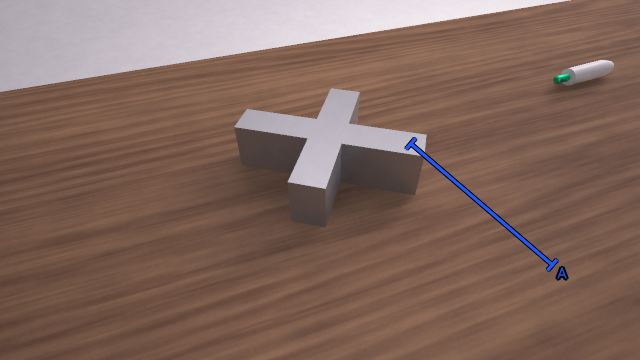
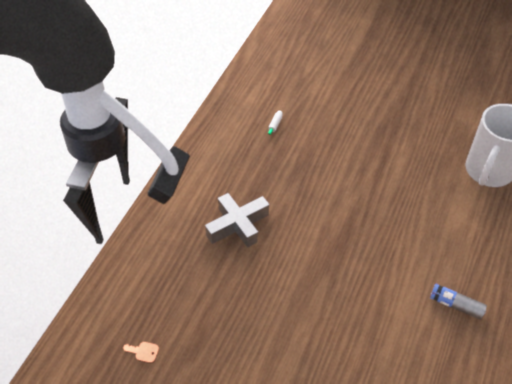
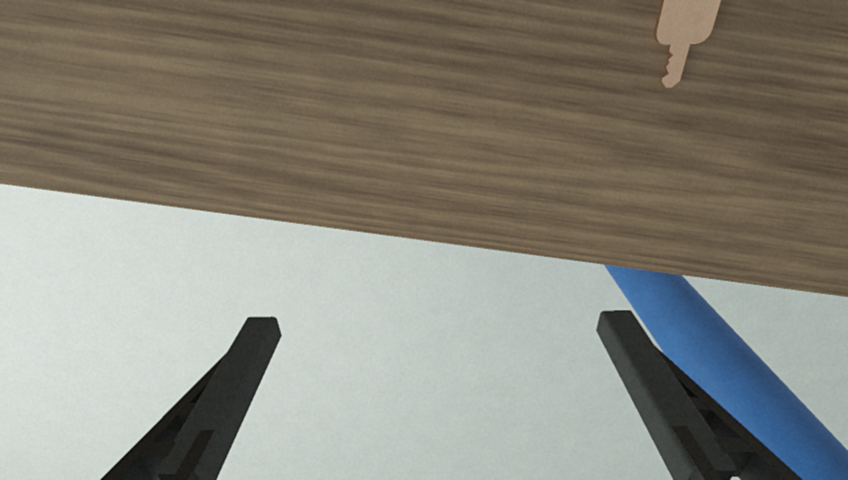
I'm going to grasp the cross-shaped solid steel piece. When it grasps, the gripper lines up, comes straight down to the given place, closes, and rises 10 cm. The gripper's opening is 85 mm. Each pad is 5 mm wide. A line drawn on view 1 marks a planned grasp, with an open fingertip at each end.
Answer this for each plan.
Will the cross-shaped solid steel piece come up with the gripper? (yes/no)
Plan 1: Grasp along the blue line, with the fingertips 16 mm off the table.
no
